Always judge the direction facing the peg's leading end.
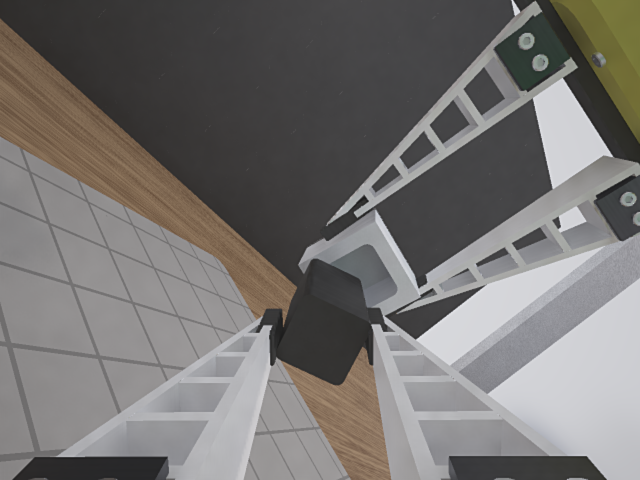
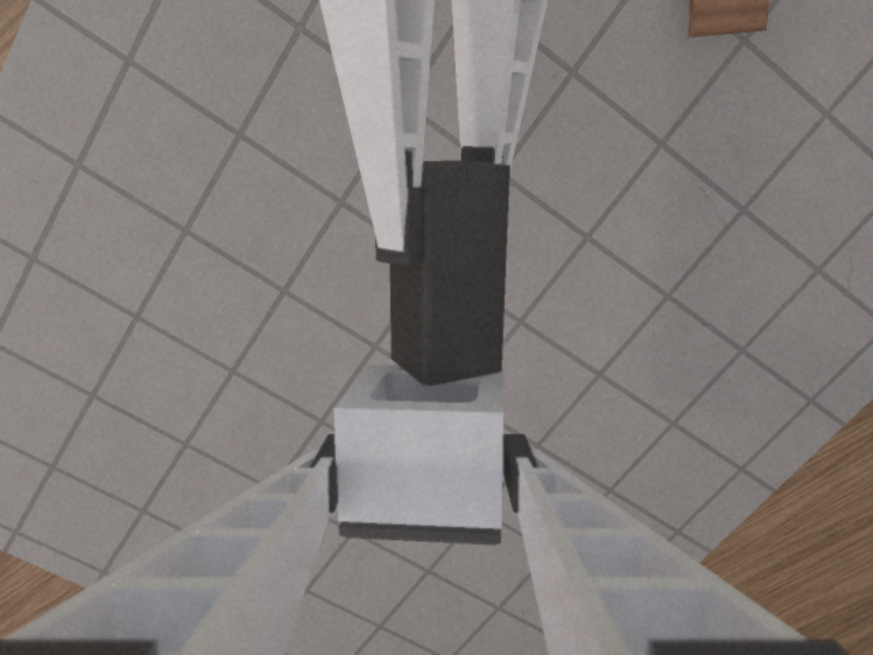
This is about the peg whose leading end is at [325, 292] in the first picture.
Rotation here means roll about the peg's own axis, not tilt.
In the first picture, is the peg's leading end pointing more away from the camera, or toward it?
away

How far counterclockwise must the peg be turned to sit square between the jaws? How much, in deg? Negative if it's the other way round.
-27

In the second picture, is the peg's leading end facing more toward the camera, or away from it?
away

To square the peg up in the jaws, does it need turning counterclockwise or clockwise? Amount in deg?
clockwise, 27 degrees
